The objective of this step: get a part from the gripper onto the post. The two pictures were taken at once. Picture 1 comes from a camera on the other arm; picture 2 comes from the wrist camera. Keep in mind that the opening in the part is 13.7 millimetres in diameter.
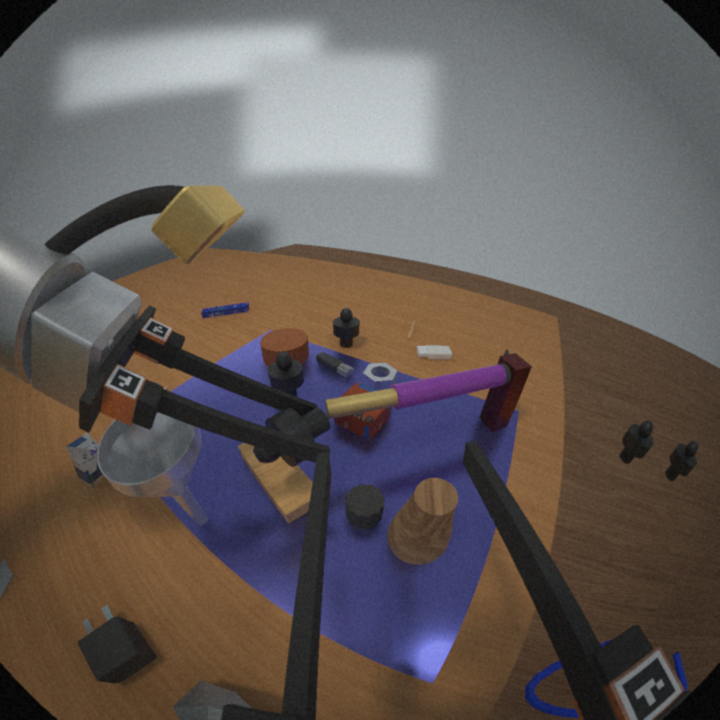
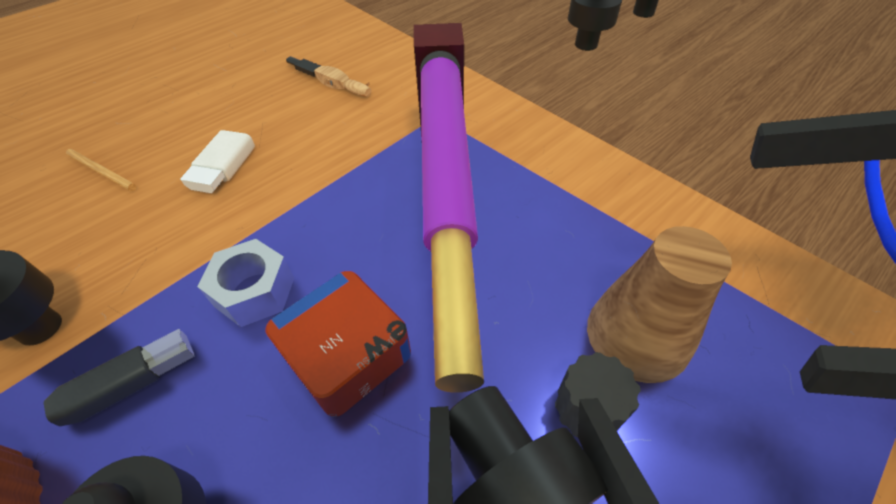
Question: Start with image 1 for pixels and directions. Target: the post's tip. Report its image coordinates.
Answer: [327, 409]
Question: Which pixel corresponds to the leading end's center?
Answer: [322, 419]
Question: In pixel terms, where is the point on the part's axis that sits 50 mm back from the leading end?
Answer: [258, 455]
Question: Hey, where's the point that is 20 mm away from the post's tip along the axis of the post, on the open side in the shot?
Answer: [297, 414]
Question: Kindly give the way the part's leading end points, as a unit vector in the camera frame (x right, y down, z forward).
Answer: [0.72, -0.35, 0.60]
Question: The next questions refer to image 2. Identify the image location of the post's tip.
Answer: [459, 383]
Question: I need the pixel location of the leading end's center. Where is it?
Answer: [470, 405]
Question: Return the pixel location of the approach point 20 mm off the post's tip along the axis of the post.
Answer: [464, 464]
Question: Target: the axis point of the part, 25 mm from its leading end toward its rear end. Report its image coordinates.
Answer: [525, 494]
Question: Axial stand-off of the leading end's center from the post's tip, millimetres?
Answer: 4.0 mm
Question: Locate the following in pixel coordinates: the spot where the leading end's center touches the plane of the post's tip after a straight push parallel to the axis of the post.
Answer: [469, 390]
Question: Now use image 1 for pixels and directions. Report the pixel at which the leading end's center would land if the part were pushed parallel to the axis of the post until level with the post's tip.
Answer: [328, 418]
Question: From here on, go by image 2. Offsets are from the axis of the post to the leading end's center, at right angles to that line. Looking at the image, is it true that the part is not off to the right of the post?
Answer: No
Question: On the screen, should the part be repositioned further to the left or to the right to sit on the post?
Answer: It should be repositioned further to the left.
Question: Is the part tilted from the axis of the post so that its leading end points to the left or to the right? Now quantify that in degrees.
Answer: Left, 27.4 degrees
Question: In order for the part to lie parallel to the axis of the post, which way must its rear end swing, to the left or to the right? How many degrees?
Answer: Left, 27.4 degrees
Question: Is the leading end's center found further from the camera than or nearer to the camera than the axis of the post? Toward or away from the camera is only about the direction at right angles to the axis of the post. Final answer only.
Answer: Further
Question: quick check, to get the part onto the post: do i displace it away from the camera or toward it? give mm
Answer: toward the camera, 5.7 mm
